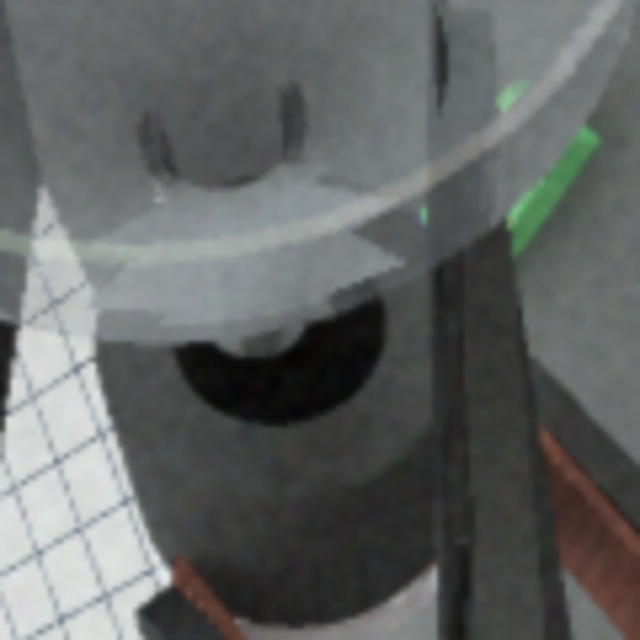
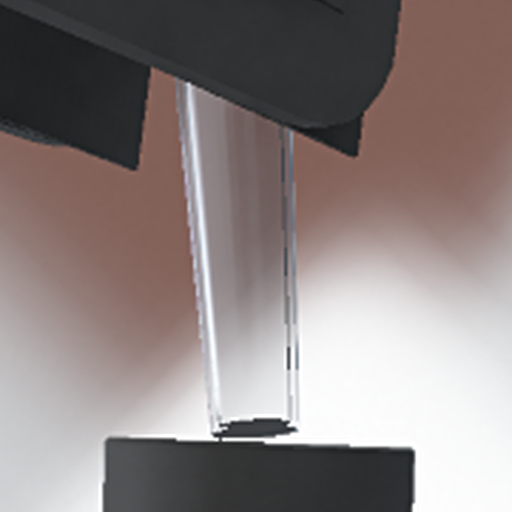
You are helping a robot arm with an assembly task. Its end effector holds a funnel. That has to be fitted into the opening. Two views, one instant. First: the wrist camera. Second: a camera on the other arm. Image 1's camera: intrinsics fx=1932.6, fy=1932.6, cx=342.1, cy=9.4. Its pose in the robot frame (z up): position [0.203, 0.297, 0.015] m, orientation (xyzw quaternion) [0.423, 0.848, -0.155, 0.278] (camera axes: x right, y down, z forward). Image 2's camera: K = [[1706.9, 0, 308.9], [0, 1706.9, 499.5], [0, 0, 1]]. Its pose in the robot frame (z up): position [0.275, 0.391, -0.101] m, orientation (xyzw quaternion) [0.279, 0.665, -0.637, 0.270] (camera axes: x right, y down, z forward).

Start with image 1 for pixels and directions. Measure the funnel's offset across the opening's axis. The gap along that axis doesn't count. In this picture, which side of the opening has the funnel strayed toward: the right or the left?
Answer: It has strayed toward the left.
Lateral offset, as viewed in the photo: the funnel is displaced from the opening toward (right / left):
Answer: Left
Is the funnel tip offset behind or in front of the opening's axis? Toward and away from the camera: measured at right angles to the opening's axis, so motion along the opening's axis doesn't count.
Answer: behind
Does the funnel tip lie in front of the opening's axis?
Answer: no
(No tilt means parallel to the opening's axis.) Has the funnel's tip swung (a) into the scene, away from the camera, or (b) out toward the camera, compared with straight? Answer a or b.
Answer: a
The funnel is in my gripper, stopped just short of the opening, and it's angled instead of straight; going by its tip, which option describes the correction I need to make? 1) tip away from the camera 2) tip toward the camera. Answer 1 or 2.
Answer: 2
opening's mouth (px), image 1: (279, 326)
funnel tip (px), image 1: (255, 305)
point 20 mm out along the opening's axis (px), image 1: (257, 184)
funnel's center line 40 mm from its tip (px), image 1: (215, 82)
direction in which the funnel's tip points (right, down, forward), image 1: [0.02, 0.46, 0.89]
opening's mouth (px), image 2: (260, 441)
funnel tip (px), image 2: (255, 432)
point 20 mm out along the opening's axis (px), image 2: (267, 222)
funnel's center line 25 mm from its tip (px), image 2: (238, 158)
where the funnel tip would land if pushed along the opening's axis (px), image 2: (255, 441)
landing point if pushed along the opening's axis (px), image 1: (256, 310)
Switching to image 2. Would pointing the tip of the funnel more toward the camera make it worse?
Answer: No
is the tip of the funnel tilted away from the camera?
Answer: yes
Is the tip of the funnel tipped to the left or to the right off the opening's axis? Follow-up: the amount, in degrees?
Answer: right, 5 degrees
